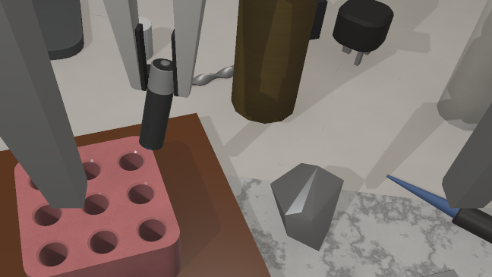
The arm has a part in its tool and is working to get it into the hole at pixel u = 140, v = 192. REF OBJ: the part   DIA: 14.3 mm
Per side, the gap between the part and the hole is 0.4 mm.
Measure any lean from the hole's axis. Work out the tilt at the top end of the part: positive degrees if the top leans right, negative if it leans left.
+12°
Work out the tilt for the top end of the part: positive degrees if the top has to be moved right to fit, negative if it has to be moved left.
-12°
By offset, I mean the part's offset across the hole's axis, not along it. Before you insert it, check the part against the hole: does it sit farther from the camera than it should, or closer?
Farther
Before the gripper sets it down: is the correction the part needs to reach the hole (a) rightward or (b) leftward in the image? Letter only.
b
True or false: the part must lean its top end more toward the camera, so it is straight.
True
